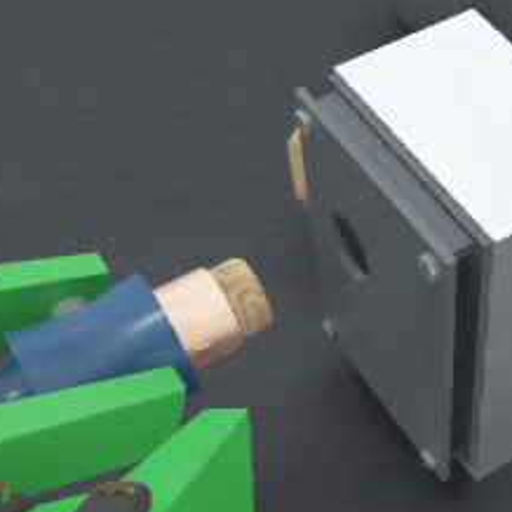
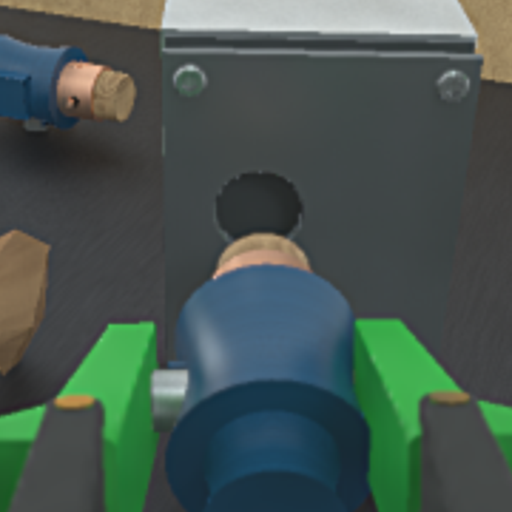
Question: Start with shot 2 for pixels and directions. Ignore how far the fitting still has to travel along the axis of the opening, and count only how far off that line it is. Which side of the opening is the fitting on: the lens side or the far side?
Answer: the lens side
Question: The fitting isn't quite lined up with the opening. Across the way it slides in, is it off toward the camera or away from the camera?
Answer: toward
